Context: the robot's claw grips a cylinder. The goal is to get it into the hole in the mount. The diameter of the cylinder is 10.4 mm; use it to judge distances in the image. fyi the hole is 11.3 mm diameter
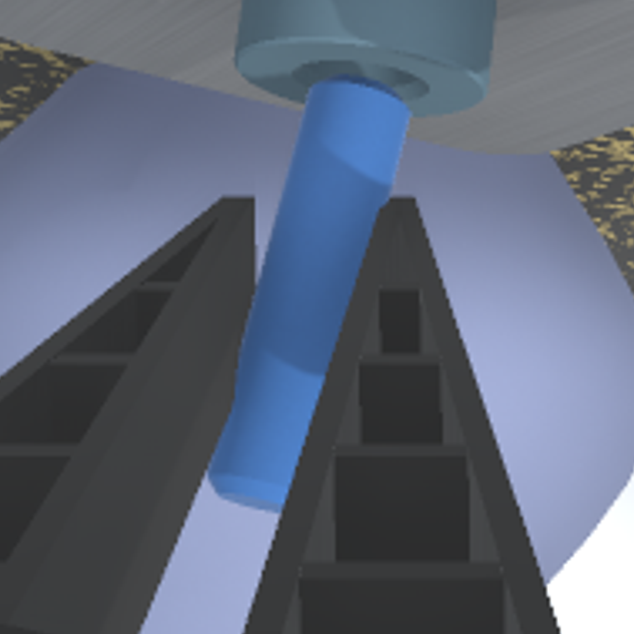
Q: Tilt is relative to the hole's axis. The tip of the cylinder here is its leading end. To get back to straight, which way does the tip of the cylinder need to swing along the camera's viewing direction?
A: Toward the camera
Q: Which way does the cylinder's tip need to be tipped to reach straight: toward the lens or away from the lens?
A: Toward the lens, by 3.6°.
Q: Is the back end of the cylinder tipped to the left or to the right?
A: left
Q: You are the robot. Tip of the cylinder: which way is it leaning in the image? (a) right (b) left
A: a
